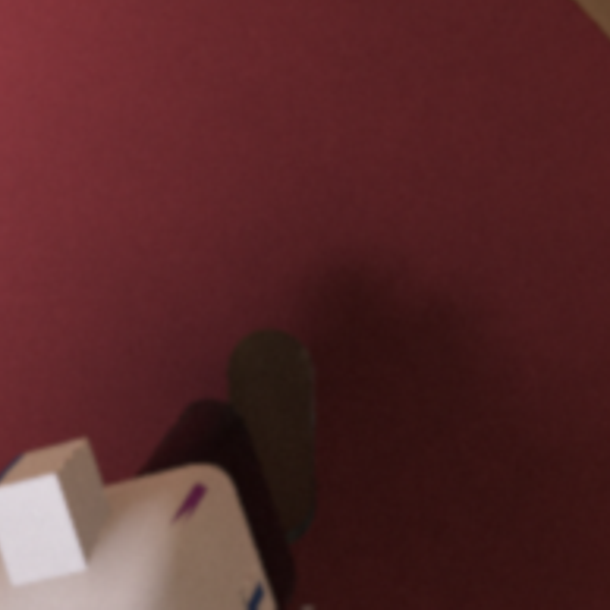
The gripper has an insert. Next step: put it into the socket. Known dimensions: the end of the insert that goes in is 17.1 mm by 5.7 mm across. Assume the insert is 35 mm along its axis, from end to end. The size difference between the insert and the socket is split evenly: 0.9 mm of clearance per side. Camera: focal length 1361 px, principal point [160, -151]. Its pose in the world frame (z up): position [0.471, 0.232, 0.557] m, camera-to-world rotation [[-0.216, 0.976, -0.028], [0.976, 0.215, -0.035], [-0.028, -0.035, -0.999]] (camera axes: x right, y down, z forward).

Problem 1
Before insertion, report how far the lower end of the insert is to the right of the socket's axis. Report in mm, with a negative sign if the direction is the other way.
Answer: -3
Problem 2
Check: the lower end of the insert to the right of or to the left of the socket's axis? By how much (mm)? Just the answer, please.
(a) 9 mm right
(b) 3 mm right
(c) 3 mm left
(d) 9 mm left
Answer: c
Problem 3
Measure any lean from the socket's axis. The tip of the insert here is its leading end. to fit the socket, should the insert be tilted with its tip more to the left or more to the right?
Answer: left
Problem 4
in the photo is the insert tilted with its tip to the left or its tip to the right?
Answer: right
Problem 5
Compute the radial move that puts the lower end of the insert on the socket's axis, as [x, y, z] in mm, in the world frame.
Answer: [-1.7, 2.8, 0.0]
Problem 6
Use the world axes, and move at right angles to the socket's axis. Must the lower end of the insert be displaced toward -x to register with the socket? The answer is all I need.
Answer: Yes
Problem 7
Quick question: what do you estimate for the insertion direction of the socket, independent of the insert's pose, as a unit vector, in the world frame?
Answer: [0.00, 0.00, -1.00]
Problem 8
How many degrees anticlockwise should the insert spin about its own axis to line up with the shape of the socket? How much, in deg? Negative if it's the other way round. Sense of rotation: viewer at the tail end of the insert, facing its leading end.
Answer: -19
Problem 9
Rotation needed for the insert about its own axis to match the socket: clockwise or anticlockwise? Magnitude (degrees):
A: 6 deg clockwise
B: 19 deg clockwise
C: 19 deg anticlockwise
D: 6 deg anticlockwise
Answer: B
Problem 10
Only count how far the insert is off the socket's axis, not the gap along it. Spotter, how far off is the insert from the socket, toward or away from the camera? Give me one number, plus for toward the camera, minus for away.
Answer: -1 mm
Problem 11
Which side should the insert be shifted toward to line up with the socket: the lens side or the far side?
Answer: the lens side
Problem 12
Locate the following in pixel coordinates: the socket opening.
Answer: [271, 437]
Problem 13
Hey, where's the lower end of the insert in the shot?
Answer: [239, 498]
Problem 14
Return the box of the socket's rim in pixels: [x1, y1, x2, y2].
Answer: [227, 329, 315, 546]
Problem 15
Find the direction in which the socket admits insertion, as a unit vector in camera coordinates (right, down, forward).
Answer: [0.03, 0.04, 1.00]
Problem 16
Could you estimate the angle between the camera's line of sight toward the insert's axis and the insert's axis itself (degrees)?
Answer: 30
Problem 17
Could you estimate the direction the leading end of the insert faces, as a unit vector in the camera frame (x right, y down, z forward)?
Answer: [0.32, -0.01, 0.95]
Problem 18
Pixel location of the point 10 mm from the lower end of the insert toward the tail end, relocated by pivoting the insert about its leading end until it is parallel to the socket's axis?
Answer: [243, 558]
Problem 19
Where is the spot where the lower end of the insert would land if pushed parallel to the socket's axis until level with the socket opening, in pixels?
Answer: [236, 449]
